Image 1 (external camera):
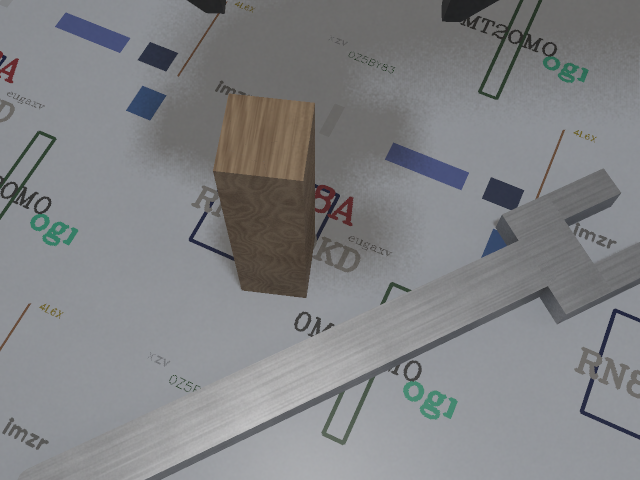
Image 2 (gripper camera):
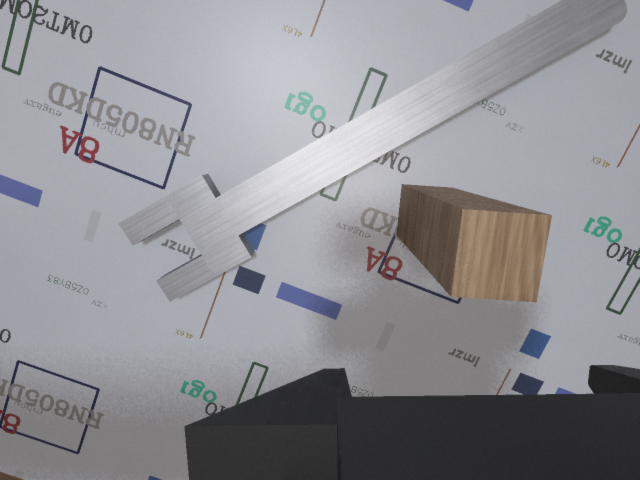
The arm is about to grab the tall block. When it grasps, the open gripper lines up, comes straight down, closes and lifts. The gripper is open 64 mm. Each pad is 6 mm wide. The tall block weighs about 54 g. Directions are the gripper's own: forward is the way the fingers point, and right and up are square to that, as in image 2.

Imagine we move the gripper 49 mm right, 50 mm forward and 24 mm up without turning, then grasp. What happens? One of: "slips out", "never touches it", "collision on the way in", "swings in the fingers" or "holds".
collision on the way in

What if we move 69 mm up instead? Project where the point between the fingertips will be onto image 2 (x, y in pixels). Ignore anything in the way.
[481, 100]

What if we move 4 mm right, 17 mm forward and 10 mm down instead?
[459, 377]

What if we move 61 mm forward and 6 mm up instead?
[417, 283]

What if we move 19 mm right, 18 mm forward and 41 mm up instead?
[518, 211]

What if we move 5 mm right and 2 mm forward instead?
[484, 371]

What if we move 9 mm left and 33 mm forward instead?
[408, 325]

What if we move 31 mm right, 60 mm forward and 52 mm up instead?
[505, 165]

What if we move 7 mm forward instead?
[458, 364]
